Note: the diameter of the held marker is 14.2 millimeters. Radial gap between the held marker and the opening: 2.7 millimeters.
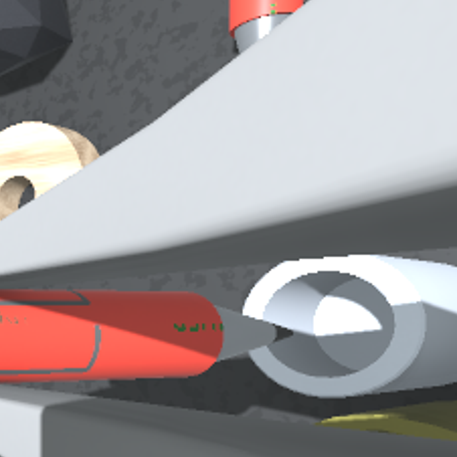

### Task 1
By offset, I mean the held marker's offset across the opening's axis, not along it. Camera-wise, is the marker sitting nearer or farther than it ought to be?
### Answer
farther

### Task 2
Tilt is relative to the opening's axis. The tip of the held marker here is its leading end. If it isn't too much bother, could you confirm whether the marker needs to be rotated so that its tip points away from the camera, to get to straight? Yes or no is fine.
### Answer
Yes

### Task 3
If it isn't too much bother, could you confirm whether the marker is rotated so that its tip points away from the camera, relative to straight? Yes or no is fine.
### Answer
No

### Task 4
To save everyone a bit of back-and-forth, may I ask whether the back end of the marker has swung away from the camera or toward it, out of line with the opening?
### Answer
Away

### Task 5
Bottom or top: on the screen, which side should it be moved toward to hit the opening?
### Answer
top
